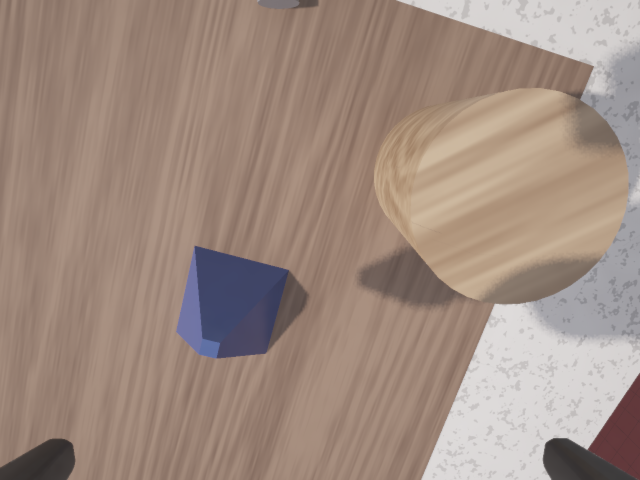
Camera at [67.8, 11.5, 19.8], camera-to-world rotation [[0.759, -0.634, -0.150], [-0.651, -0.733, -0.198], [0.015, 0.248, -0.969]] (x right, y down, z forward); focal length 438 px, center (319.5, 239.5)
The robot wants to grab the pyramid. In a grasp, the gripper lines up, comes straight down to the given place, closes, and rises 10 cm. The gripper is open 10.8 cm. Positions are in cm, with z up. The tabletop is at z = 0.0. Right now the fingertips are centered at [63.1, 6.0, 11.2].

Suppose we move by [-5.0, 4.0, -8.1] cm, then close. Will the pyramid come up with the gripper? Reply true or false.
true

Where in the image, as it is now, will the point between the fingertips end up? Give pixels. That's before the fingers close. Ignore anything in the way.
[154, 315]

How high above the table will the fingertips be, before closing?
3.1 cm

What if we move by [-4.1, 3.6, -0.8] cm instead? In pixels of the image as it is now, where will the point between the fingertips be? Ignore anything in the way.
[88, 429]

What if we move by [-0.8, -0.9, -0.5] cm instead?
[311, 479]

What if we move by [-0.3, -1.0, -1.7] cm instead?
[324, 436]

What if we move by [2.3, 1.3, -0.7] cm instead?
[347, 339]

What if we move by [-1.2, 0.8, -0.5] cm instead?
[250, 445]

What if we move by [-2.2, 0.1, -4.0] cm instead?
[259, 401]
